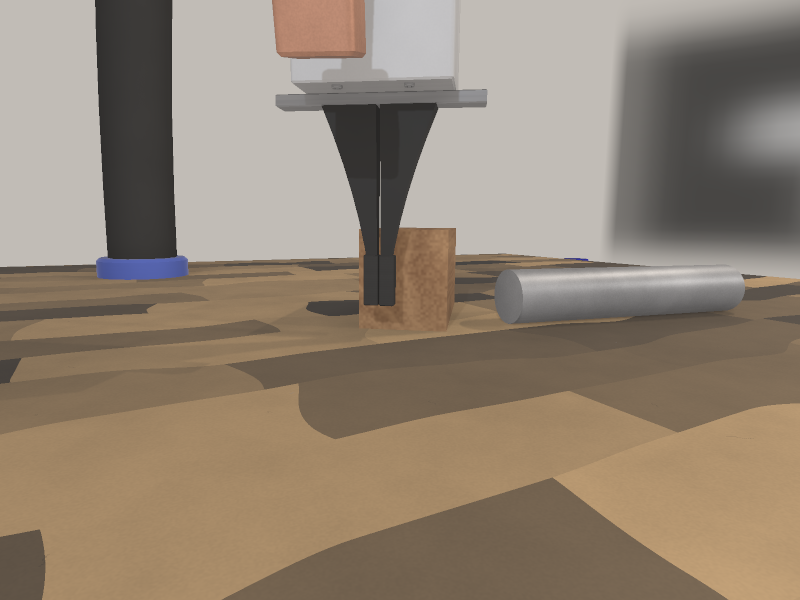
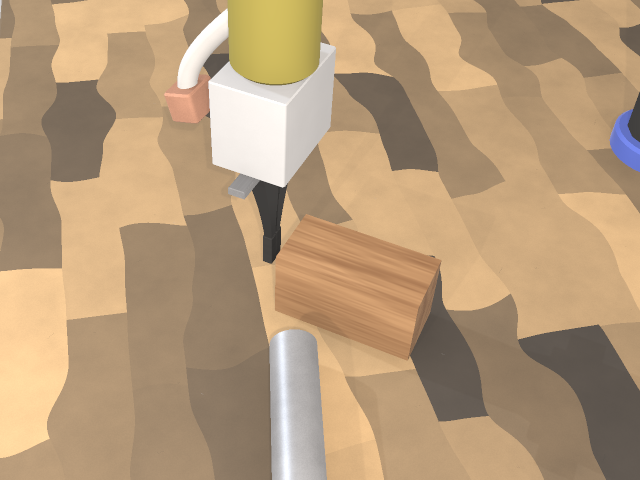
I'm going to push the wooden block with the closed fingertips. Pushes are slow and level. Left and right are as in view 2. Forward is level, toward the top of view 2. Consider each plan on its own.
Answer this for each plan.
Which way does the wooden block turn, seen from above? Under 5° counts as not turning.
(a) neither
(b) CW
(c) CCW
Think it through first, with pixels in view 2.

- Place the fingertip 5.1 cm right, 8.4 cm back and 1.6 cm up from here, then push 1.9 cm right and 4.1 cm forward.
Center of mass: [355, 286]
Path: [342, 329] to [366, 285]
Looking along the push, its line passes 0.8 cm right of the center of mass.
Pushing on the right turns it counterclockwise.
Answer: c

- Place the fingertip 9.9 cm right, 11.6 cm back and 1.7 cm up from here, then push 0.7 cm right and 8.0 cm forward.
Center of mass: [355, 286]
Path: [416, 370] to [415, 280]
Looking along the push, its line passes 4.3 cm right of the center of mass.
Pushing on the right turns it counterclockwise.
Answer: c
